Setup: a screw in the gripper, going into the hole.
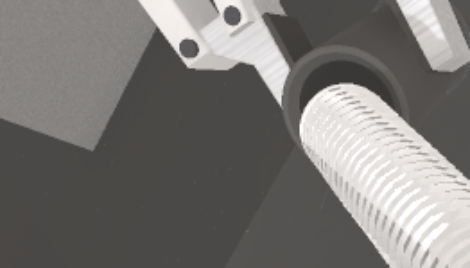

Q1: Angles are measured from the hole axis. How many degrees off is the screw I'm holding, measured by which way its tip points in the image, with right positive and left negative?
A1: -32°

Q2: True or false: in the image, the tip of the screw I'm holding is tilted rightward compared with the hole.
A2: False

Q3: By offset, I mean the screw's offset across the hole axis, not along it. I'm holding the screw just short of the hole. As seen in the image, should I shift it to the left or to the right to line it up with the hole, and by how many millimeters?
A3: To the left, 1.5 mm

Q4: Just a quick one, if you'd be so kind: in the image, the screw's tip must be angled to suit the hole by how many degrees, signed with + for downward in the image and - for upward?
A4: +4°

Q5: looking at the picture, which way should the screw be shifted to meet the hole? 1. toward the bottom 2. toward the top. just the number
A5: 2
